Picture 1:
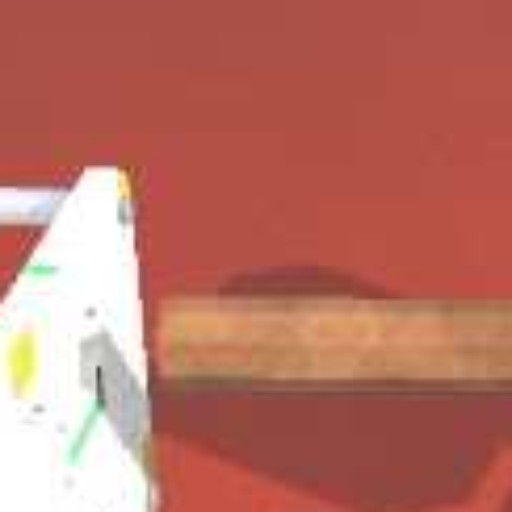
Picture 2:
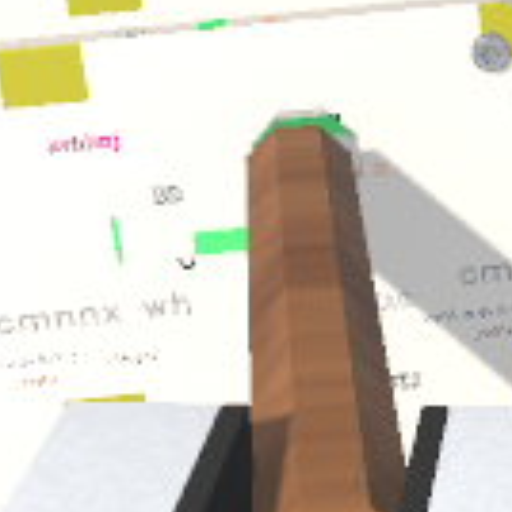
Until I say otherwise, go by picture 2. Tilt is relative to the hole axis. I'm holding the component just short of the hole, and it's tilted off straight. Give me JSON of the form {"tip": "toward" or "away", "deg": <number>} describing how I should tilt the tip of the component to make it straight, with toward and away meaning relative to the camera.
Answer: {"tip": "toward", "deg": 2}

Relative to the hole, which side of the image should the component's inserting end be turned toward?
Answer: Right

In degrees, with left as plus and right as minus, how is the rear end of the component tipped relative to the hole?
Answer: -6°

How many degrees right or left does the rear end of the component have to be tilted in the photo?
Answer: 6° left.

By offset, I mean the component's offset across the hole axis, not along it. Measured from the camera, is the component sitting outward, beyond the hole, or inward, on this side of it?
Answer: Inward

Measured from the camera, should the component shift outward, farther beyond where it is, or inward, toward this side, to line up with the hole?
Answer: Outward
